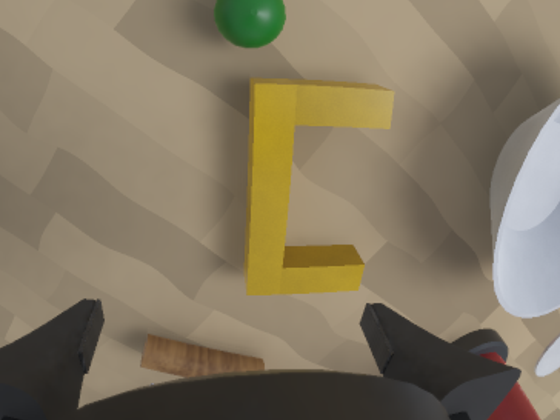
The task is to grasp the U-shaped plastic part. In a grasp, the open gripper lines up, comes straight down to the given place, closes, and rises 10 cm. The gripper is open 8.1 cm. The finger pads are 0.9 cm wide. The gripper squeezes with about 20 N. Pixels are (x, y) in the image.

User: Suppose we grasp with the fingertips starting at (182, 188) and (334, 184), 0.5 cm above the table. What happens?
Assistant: It's held firmly, and lifts cleanly.
